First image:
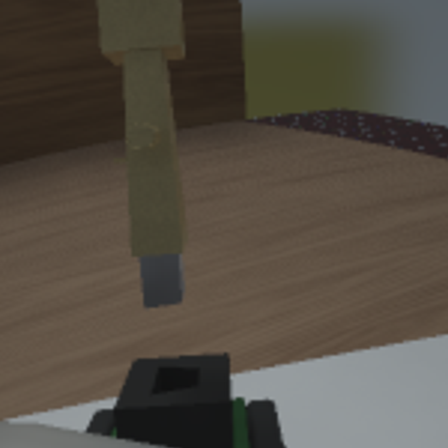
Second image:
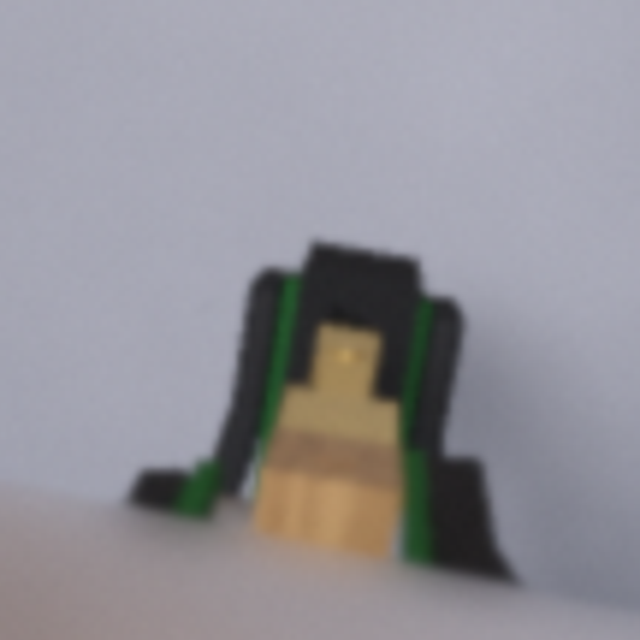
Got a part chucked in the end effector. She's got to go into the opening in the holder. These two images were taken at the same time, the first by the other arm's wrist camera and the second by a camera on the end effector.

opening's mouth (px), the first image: (176, 378)
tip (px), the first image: (166, 299)
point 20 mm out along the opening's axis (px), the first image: (164, 241)
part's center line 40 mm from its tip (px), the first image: (142, 16)
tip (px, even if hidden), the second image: (342, 375)
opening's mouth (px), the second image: (348, 358)
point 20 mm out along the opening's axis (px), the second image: (343, 395)
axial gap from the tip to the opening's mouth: 11.7 mm
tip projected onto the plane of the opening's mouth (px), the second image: (345, 355)
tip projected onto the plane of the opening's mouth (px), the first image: (173, 377)
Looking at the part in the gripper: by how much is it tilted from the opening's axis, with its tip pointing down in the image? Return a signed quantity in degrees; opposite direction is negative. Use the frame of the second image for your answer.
0
